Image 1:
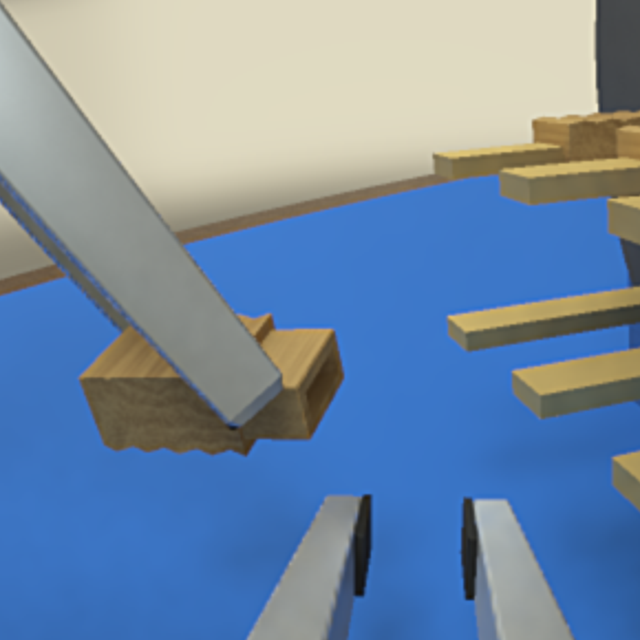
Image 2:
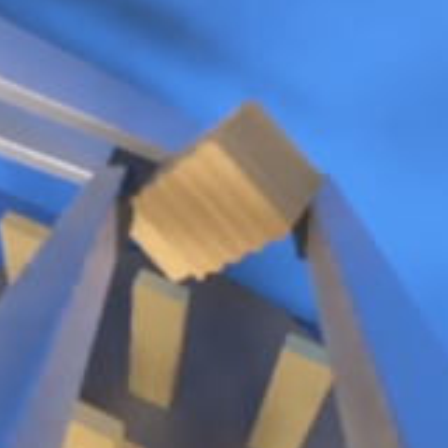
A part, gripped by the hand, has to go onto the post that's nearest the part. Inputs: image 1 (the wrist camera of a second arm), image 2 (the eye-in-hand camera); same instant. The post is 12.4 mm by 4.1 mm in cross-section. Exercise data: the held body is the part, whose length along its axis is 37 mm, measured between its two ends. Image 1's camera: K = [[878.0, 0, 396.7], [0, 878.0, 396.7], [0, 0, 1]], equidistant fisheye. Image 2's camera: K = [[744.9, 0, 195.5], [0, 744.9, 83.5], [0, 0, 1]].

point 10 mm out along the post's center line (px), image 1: (467, 405)
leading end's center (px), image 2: (157, 233)

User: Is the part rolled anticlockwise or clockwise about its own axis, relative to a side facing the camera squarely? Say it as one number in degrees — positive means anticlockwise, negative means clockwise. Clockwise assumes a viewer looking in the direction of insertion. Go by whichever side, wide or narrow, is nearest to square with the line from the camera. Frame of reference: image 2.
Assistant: 13
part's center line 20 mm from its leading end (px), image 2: (212, 198)

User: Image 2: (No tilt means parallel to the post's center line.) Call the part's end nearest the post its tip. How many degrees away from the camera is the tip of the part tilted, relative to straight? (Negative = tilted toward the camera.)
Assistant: 11°

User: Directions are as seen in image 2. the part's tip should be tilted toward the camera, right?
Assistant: yes
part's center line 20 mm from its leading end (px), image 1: (206, 382)
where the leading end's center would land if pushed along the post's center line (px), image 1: (521, 348)
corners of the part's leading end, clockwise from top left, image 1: (334, 326), (345, 378), (310, 442), (296, 387)
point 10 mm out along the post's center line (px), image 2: (163, 262)
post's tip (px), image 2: (161, 285)
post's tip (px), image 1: (525, 394)

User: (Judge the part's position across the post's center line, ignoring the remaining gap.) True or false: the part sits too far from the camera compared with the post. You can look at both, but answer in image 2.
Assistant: False

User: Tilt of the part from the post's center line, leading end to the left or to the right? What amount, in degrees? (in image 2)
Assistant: 28 deg left

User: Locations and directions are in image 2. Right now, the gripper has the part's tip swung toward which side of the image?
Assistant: Left
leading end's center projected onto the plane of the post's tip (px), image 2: (150, 314)
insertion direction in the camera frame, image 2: [-0.08, 0.71, 0.70]
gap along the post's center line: 32 mm

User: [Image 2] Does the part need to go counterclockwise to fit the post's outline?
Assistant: Yes

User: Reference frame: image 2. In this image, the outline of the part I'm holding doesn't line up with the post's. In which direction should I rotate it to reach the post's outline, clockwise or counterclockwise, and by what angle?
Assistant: Counterclockwise, 11°.
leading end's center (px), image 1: (323, 382)
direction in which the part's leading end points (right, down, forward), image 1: [0.96, 0.01, -0.29]

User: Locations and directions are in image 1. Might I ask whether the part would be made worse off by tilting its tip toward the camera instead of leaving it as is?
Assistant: Yes

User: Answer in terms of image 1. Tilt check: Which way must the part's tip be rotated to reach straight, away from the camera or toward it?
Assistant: The tip must be rotated 28° away from the camera.

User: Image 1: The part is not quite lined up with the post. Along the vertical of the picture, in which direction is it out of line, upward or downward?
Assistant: Upward
